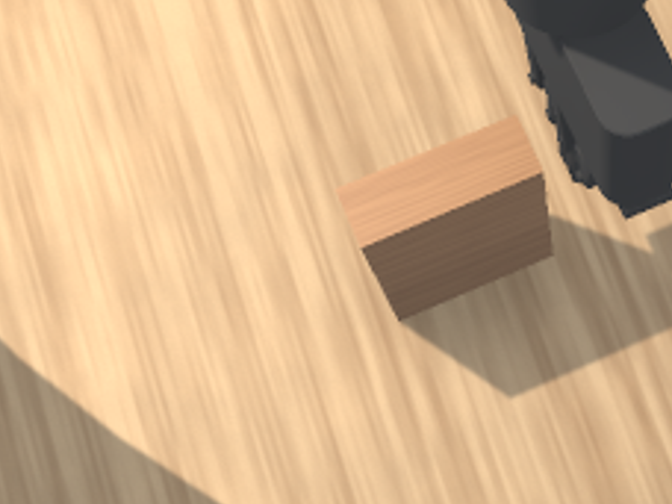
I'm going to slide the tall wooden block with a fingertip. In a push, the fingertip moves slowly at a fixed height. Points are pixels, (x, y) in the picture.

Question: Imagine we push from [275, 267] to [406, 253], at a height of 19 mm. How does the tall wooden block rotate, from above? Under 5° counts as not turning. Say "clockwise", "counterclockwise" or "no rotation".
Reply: no rotation
